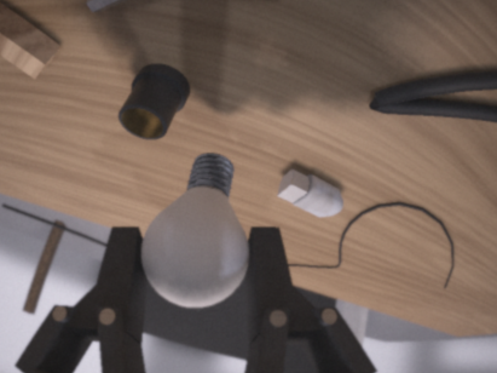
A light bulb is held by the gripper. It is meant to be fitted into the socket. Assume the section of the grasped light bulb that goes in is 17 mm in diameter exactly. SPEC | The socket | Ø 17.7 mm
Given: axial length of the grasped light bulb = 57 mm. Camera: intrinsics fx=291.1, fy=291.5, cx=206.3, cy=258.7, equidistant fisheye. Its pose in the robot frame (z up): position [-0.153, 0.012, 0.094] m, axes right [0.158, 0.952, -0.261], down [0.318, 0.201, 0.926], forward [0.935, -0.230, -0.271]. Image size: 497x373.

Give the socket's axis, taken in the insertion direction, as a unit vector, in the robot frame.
[0.00, 0.00, -1.00]

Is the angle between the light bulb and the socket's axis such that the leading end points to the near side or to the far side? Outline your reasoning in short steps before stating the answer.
Leading end at (213, 165)
50 mm back along its center line: (188, 285)
If it were straight, that would be at (177, 284)
The difference has a component of 3.2 px to the near side
At about 0.73 px/mm, that's 3.2 / 0.73 = 4.4 mm
Its tail end leans asin(4.4 / 50) = 5° that way, so its leading end points to the far side
So: Far side

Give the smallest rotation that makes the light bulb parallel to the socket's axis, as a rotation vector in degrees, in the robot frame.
[5, 3, 0]

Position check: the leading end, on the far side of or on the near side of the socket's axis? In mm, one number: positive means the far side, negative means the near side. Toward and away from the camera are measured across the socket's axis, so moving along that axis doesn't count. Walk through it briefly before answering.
Leading end at (213, 165), socket at (141, 123)
Gap along the axis ≈ 3.7 mm
Pushed straight in, it lands at (216, 158)
Its miss has a component of 5.1 px to the far side
Scale that way ≈ 1.47 px/mm
Offset = 5.1 / 1.47 = 3.5 mm
So: 3.5

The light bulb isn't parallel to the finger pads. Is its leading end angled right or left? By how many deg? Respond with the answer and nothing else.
10° right

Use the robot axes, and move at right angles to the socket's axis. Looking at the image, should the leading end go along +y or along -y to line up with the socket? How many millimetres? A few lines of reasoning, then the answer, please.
Move right ≈ -32.8 mm, along [0.46, 0.89, 0.00]
Move to the far side ≈ -3.5 mm, along [0.89, -0.46, 0.00]
y: -32.8 × 0.89 + -3.5 × -0.46 = -27.6 mm
So: 27.6 mm -y

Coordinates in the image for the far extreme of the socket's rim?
(139, 136)

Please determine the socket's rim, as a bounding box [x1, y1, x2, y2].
[121, 108, 163, 138]

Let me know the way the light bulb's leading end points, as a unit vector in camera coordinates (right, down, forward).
[0.18, -0.92, 0.34]
